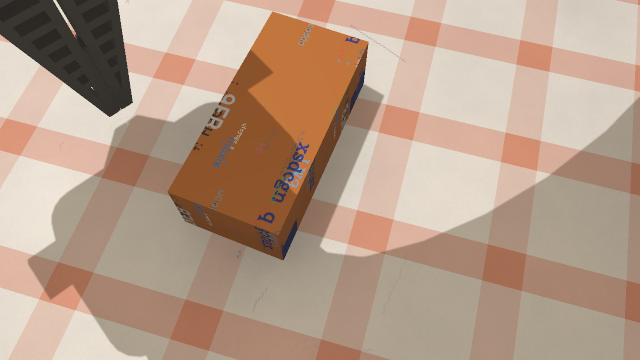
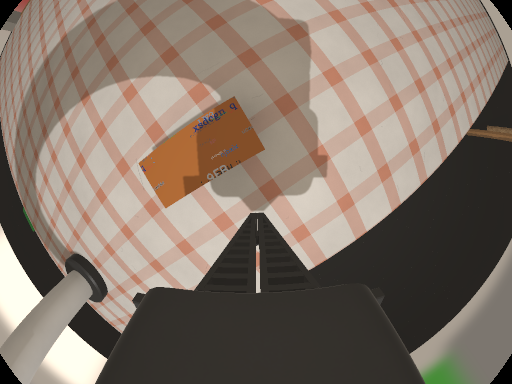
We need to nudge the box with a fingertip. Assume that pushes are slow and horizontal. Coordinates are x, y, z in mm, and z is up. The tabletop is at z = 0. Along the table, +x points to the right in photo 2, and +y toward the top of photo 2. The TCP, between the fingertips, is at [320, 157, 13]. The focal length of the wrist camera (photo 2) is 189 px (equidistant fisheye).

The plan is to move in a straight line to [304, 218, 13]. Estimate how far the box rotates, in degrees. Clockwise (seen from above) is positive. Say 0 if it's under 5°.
-24

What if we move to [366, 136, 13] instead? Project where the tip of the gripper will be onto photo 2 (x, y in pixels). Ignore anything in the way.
[308, 238]

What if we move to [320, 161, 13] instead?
[257, 212]
